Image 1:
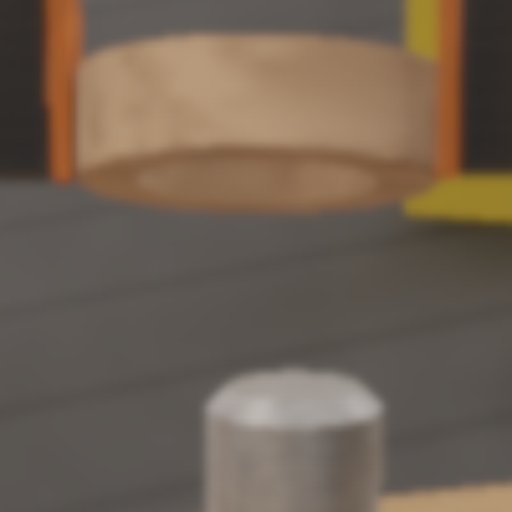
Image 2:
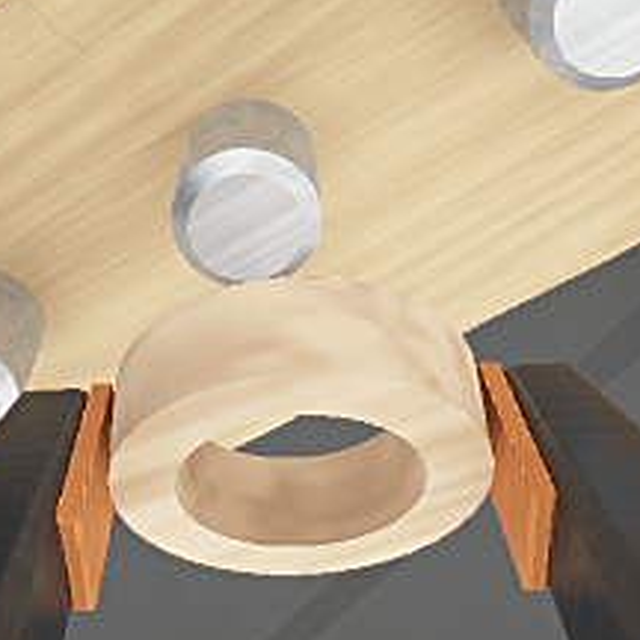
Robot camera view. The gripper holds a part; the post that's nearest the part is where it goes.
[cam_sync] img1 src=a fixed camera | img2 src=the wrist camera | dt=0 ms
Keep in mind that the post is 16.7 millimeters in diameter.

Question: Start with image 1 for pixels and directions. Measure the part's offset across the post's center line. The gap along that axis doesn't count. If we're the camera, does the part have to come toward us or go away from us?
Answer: toward us
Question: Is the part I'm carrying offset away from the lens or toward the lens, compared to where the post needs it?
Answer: It's offset away from the lens.
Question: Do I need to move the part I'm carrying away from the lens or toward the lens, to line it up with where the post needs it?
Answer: I need to move it toward the lens.
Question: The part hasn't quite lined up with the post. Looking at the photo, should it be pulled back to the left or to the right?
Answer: It should be pulled back to the right.
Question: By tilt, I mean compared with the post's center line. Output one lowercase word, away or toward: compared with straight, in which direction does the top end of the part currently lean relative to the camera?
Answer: away
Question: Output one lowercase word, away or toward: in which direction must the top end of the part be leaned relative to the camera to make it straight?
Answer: toward
